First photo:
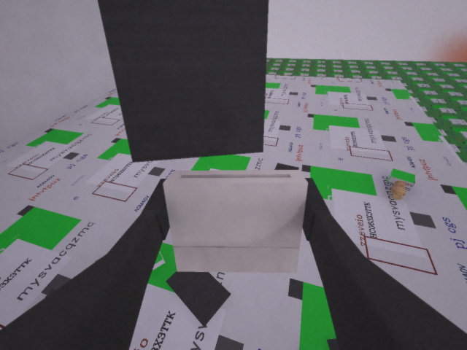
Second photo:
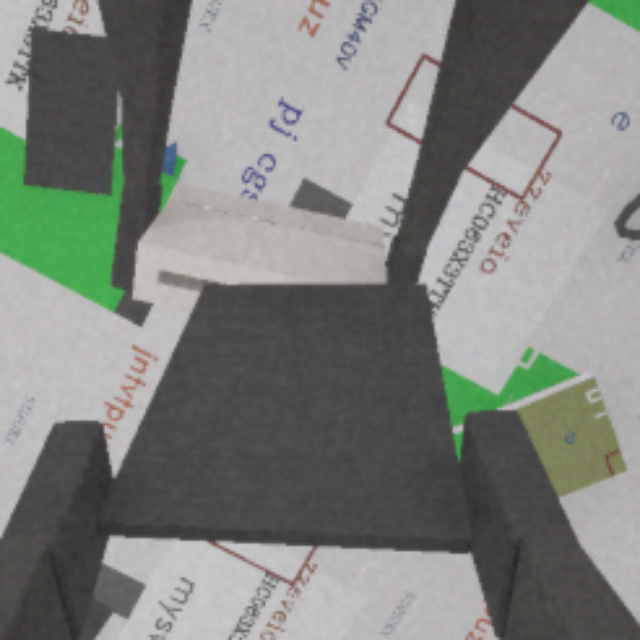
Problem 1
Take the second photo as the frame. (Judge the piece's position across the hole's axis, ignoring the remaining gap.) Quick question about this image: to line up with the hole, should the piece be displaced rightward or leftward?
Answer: It should be displaced leftward.

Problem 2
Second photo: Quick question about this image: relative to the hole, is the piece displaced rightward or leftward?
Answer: It's displaced rightward.

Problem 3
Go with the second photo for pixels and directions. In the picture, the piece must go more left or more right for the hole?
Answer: More left

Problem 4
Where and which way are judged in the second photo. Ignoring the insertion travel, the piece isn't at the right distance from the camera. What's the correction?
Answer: Move it farther from the camera.

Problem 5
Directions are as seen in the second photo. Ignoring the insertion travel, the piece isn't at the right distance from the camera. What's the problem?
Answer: It's too close to the camera.

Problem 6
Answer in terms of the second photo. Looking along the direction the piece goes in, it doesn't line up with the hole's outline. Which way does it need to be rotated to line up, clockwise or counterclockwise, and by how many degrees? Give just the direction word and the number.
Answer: clockwise 13.4

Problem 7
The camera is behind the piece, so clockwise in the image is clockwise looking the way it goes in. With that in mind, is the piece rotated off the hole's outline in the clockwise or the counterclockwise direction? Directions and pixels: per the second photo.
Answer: It's rotated off in the counterclockwise direction.

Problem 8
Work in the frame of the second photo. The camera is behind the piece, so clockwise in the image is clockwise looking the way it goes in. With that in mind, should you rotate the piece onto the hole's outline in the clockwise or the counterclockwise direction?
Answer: Rotate it in the clockwise direction.
